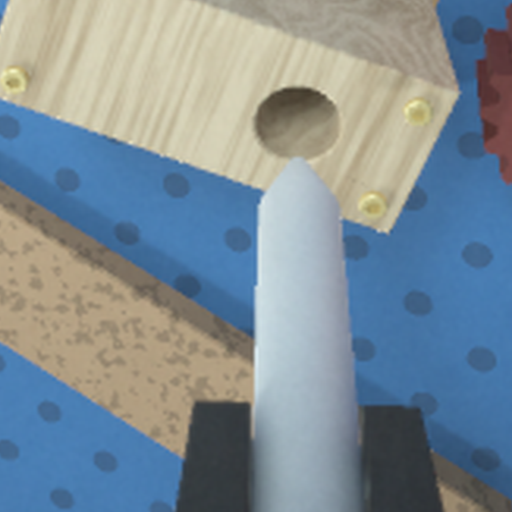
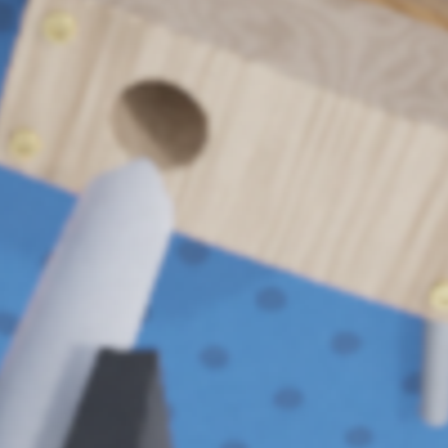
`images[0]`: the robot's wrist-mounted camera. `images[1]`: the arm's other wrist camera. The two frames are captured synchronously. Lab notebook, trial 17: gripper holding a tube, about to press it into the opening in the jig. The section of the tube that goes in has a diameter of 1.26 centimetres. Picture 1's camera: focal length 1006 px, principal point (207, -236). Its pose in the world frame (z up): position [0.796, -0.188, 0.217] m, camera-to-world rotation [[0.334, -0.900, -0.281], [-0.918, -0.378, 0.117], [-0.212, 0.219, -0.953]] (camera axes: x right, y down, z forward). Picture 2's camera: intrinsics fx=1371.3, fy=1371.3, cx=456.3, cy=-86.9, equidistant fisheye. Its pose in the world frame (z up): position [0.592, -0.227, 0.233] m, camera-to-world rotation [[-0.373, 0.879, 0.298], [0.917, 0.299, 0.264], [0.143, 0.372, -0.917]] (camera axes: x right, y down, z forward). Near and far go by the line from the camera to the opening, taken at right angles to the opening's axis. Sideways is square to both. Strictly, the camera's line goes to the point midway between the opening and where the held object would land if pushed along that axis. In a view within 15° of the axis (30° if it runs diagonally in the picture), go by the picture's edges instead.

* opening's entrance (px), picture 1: (298, 125)
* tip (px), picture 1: (298, 164)
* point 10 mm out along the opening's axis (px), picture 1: (299, 162)
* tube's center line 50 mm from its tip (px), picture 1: (306, 444)
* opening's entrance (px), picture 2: (157, 126)
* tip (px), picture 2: (143, 168)
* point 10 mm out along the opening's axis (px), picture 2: (143, 159)
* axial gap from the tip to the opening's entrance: 11.5 mm
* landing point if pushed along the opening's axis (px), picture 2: (159, 130)
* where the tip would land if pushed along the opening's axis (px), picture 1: (296, 122)
